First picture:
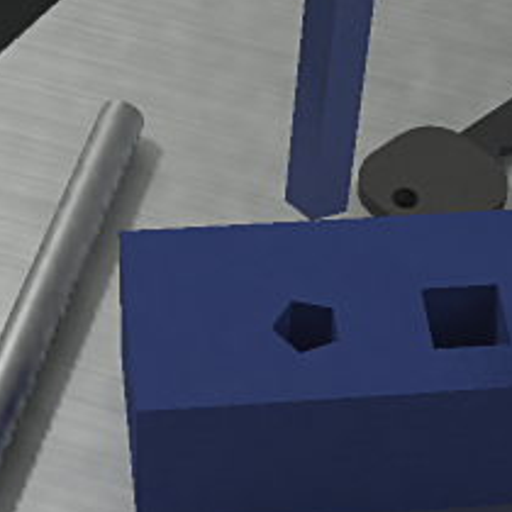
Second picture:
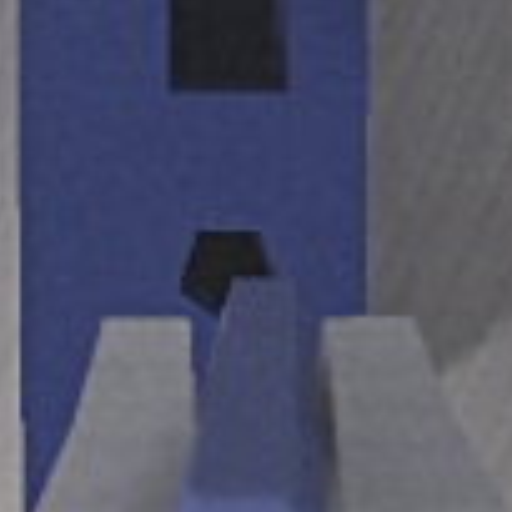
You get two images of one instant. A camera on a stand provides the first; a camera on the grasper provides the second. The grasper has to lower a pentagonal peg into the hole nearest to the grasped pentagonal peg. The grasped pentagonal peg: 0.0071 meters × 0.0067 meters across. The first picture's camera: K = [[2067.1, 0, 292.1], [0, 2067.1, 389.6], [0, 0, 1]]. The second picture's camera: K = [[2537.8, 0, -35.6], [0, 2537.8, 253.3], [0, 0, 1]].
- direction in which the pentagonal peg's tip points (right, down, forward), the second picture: [0.13, -0.09, 0.99]
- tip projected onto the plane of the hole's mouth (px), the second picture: (241, 277)
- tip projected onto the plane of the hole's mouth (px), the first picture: (305, 332)
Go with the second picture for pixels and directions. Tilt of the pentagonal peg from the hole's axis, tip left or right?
right
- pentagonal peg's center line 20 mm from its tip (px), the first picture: (333, 59)
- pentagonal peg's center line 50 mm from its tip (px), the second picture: (254, 428)
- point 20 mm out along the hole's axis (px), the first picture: (317, 213)
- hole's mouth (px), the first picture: (306, 326)
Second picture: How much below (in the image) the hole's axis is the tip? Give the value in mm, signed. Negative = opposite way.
0.3
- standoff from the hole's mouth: 22.9 mm
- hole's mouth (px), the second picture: (228, 273)
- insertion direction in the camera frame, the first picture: [-0.05, 0.61, 0.79]
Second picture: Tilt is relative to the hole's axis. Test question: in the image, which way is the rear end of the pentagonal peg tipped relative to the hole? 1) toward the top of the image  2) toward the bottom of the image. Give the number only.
1
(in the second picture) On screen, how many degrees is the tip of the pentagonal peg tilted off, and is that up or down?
2°, down
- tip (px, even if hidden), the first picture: (317, 202)
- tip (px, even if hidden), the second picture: (264, 319)
